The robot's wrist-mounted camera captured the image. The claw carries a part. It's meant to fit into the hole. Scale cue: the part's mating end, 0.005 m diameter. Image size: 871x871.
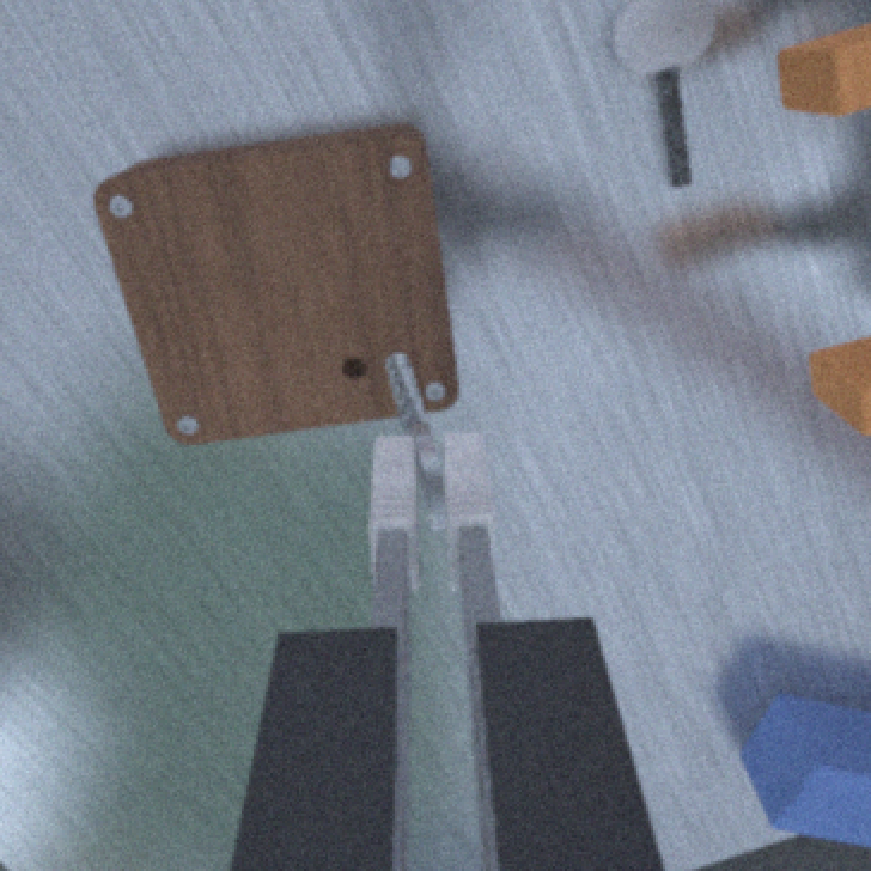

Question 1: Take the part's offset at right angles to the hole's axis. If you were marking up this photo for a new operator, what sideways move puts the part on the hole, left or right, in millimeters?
Left, 9 mm
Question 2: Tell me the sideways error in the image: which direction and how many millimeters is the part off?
Right, 9 mm
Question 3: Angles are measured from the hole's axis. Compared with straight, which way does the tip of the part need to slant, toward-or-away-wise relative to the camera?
Away from the camera
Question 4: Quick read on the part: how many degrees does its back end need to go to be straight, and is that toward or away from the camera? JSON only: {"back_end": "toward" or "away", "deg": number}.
{"back_end": "toward", "deg": 14.6}
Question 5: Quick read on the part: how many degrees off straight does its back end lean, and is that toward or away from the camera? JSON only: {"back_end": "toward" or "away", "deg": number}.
{"back_end": "away", "deg": 14.6}
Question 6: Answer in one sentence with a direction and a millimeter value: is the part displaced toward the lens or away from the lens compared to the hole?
It is displaced 5 mm toward the lens.
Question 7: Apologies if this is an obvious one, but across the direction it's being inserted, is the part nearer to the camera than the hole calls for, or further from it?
nearer
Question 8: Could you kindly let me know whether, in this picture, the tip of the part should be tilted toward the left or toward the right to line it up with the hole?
The tip should be tilted toward the right.
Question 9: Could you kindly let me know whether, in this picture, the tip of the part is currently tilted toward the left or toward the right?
The tip is tilted toward the left.
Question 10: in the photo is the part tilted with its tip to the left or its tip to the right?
left
